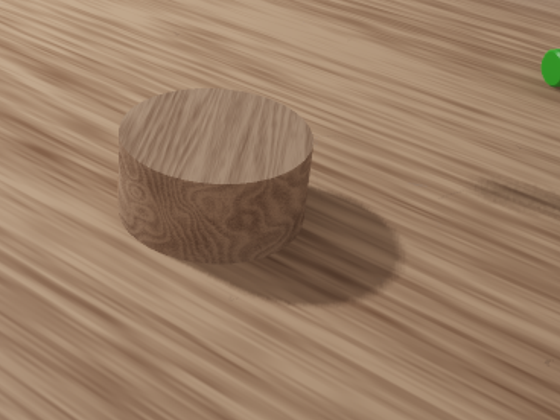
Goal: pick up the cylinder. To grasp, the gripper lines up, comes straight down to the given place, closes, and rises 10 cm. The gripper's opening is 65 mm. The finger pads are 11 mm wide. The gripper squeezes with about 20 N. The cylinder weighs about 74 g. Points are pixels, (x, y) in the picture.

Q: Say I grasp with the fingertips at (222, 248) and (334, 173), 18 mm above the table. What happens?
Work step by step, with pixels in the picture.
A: Way in: clear.
The fingers overlap it by 15 mm from their tips.
They only catch its edge, so the first finger pushes it aside.
Answer: A finger catches its edge, and pushes it aside.
